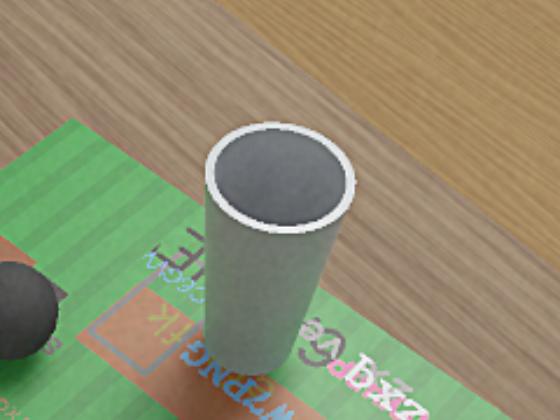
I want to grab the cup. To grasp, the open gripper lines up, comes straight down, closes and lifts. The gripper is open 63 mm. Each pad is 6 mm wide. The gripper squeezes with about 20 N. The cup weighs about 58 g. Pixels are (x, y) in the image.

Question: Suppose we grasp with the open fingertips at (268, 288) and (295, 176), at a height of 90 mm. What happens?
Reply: A finger hits the cup on the way in.
